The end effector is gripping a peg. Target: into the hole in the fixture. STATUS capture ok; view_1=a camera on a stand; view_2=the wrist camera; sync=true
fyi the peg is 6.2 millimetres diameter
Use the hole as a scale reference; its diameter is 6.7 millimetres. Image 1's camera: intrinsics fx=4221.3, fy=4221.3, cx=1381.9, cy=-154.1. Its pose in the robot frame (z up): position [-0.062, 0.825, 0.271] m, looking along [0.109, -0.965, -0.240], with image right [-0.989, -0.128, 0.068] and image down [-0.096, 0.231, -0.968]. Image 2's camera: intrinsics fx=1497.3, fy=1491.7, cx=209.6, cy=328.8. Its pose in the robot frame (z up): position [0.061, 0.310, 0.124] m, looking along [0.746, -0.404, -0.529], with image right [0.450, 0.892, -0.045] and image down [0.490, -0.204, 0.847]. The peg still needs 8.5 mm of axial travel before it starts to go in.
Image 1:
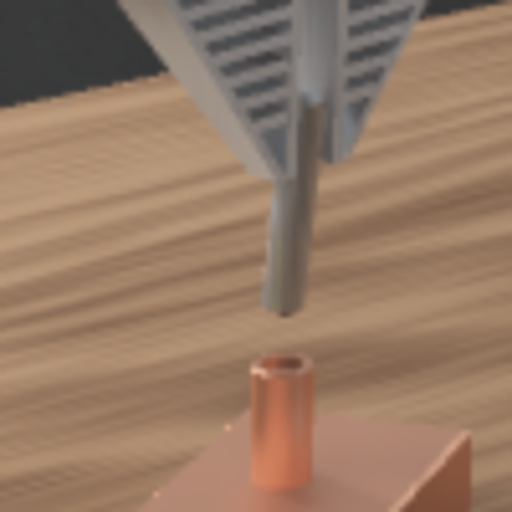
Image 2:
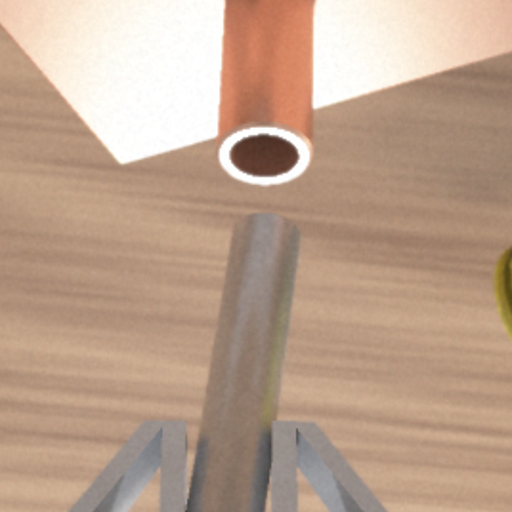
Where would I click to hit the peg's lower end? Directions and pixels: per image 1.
(281, 311)
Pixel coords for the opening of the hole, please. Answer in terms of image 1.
(282, 363)
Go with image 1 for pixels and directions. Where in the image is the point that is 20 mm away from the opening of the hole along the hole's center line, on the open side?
(282, 235)
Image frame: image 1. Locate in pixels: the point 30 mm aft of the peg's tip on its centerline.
(303, 116)
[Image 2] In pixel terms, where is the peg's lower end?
(268, 226)
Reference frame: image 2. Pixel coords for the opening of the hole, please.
(264, 156)
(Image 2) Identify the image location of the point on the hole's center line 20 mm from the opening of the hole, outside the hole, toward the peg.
(258, 337)
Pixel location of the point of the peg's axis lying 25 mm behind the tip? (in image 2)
(232, 467)
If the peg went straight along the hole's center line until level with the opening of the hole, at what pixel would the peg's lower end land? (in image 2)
(270, 153)
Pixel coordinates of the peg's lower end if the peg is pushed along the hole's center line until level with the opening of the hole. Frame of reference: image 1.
(281, 365)
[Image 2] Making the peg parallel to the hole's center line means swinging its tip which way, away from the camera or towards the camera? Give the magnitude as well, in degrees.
Towards, 2°
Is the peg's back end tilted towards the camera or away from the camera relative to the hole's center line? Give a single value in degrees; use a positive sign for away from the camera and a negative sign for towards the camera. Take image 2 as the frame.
-2
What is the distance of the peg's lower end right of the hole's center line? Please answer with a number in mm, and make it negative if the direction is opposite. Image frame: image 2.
1
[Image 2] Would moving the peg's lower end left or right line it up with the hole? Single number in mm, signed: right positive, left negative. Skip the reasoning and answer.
-1
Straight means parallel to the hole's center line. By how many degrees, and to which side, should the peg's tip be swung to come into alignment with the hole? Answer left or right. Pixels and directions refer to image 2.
5 degrees, left
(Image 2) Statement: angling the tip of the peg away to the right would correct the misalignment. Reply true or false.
false
